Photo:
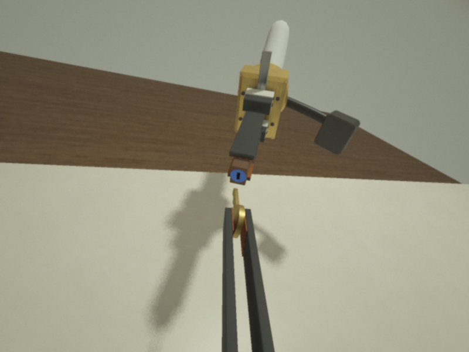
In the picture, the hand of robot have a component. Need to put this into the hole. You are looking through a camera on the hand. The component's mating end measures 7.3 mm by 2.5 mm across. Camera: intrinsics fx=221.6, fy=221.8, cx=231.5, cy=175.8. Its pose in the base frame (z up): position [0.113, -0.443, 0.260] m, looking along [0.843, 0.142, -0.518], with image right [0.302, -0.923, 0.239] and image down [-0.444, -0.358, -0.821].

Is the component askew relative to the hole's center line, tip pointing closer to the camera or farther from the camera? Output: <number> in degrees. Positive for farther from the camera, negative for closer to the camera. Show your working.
Tip at [234, 189]
30 mm back along its center line: [236, 214]
If it were straight, that would be at [225, 219]
The difference has a component of 6.6 px closer to the camera
At about 0.91 px/mm, that's 6.6 / 0.91 = 7.3 mm
Its tail end leans asin(7.3 / 30) = 14° that way, so its tip points farther from the camera
Answer: 14
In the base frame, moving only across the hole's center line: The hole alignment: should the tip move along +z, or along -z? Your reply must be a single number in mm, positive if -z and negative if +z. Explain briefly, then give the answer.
Move right ≈ -0.5 mm, along [0.13, -0.99, 0.00]
Move farther from the camera ≈ -4.0 mm, along [0.19, 0.02, -0.98]
z: -0.5 × 0.0 + -4.0 × -0.98 = 3.9 mm
Answer: -3.9
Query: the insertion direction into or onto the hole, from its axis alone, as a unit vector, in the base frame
[0.97, 0.13, 0.19]
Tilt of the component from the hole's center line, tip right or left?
Left
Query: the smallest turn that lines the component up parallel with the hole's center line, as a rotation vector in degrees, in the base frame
[4, -14, -11]
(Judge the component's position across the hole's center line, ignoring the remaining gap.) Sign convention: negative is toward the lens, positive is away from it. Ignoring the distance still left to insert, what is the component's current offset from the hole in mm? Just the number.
4.0
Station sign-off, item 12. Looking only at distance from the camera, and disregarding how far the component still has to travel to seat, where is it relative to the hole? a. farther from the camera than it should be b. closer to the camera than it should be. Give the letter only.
a
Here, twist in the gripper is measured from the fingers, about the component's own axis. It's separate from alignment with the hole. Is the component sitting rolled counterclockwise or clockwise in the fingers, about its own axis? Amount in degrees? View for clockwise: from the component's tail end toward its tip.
Can't tell exactly from this view: probably between 19° clockwise and 17° counterclockwise. A closer look or another angle would help.
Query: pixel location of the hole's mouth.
[238, 176]
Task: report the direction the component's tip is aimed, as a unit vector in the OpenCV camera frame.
[-0.03, -0.49, 0.87]
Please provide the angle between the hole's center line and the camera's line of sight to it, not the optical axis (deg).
42°
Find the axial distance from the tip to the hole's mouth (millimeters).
12.7 mm
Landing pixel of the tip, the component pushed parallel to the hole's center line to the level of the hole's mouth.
[237, 179]
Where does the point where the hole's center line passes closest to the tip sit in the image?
[235, 186]
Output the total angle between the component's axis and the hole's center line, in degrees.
18°
